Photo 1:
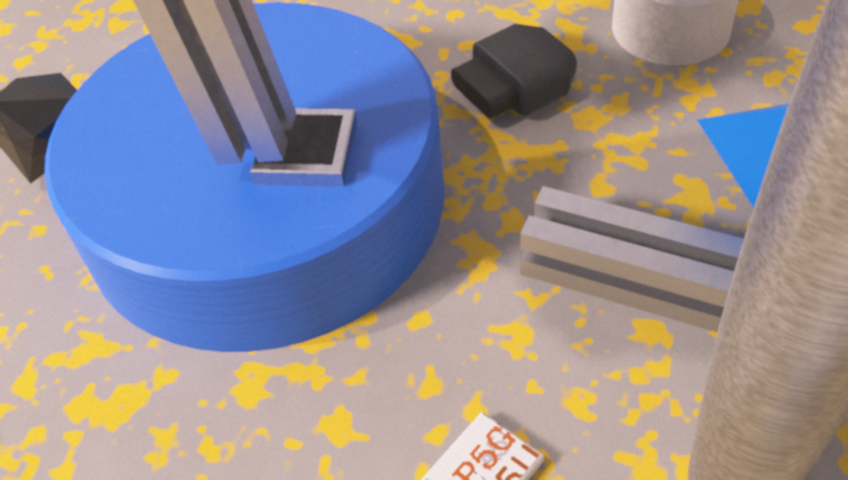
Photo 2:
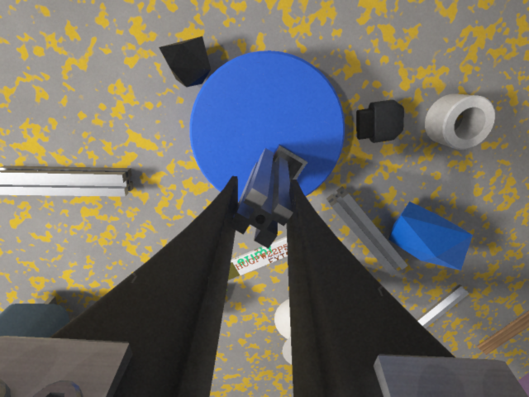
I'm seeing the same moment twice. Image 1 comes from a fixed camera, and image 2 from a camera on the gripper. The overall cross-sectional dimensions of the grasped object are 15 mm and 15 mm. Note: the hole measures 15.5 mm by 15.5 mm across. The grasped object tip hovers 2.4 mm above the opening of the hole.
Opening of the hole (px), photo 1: (303, 138)

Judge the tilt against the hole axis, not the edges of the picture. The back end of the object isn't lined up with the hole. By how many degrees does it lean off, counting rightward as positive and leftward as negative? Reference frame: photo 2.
-4.3°

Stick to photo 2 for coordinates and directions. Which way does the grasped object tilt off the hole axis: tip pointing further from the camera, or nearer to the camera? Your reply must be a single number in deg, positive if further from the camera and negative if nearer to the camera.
5.8

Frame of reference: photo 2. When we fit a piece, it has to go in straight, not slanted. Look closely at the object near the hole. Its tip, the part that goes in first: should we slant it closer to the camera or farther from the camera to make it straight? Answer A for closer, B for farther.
A
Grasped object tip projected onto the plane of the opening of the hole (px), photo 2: (269, 164)
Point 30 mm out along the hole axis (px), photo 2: (291, 185)

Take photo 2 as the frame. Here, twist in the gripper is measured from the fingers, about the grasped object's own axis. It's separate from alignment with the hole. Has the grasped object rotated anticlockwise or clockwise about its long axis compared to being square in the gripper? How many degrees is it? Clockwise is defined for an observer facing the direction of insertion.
28.0 degrees clockwise
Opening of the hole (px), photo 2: (285, 168)
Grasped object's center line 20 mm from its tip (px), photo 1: (224, 66)
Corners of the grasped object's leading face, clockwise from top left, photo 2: (265, 147), (287, 161), (273, 182), (252, 169)
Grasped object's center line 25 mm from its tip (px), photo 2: (268, 175)
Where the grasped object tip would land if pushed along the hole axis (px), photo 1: (259, 146)
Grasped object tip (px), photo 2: (269, 165)
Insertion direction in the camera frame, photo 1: [0.07, 0.63, 0.77]
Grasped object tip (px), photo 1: (257, 138)

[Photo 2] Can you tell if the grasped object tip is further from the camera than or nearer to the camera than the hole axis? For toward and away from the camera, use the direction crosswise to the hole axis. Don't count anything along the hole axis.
Nearer
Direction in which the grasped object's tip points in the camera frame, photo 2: [0.04, -0.30, 0.95]
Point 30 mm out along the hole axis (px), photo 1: (277, 28)
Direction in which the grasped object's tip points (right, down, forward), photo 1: [0.20, 0.64, 0.74]

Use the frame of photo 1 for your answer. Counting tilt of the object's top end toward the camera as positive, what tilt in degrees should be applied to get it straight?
3.2°

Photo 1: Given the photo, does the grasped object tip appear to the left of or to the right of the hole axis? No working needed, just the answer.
Left

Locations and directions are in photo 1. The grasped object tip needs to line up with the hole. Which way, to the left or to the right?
Right
